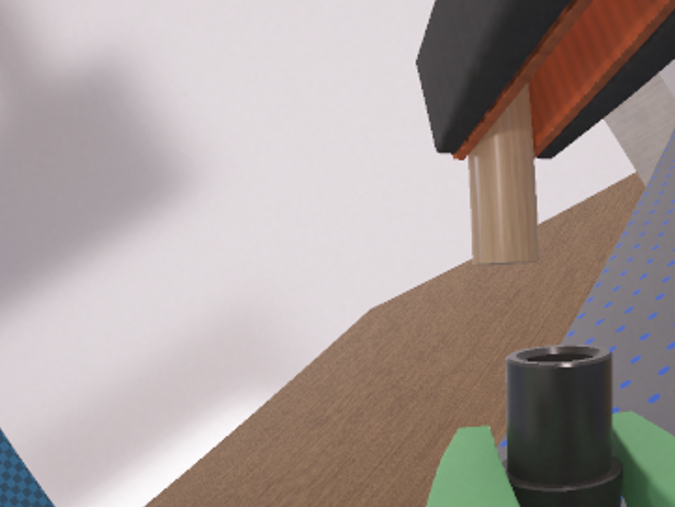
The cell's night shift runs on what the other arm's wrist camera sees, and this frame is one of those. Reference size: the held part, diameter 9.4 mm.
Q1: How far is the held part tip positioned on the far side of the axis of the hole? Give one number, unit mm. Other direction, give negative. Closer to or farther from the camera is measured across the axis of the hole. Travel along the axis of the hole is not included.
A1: 4
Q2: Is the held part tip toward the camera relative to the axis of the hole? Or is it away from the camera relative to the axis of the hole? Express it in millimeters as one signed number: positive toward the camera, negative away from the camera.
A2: -4
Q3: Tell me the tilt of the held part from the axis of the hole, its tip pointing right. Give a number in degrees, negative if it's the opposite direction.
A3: -0.5
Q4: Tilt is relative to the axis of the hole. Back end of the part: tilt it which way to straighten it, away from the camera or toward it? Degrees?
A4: Toward the camera, 4.8°
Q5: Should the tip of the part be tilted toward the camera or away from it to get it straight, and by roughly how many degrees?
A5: Away from the camera, 4.8°
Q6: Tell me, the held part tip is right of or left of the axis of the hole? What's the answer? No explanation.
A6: Left
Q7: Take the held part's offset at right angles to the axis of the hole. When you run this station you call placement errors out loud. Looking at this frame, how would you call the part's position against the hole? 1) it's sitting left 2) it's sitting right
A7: 1
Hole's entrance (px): (558, 353)
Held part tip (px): (506, 263)
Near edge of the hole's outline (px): (560, 360)
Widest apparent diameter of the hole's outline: 73 px
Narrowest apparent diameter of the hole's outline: 13 px
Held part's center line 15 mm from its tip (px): (500, 156)
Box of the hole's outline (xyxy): [522, 347, 595, 361]
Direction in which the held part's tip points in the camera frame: [0.02, 0.99, -0.17]
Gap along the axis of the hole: 12 mm
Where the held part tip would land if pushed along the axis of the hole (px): (509, 351)
